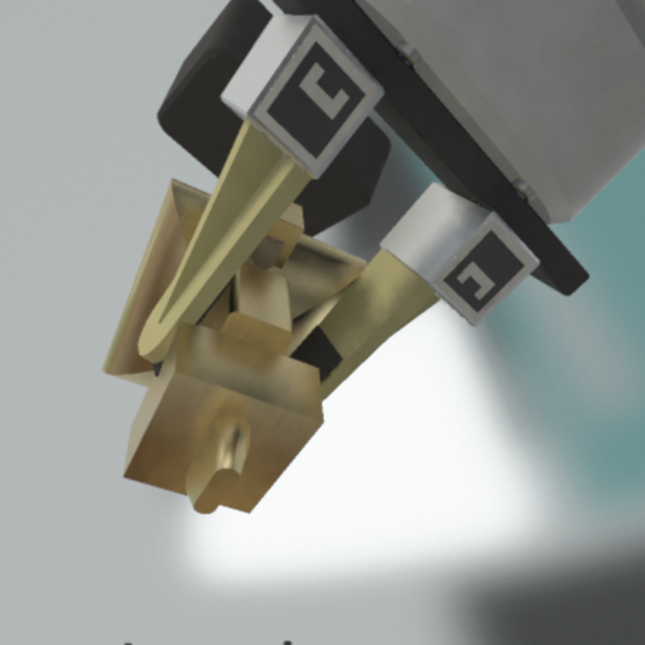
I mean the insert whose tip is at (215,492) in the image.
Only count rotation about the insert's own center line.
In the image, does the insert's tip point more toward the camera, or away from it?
toward
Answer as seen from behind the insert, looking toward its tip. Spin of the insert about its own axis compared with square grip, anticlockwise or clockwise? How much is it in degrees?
16 deg clockwise
